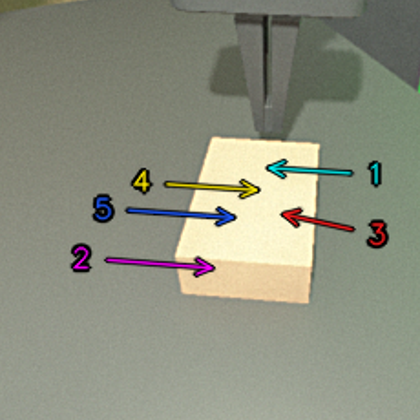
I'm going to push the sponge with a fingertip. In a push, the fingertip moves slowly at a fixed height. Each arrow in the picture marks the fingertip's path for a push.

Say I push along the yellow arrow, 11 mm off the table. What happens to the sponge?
It slides, and turns clockwise by about 25° (seen from above).
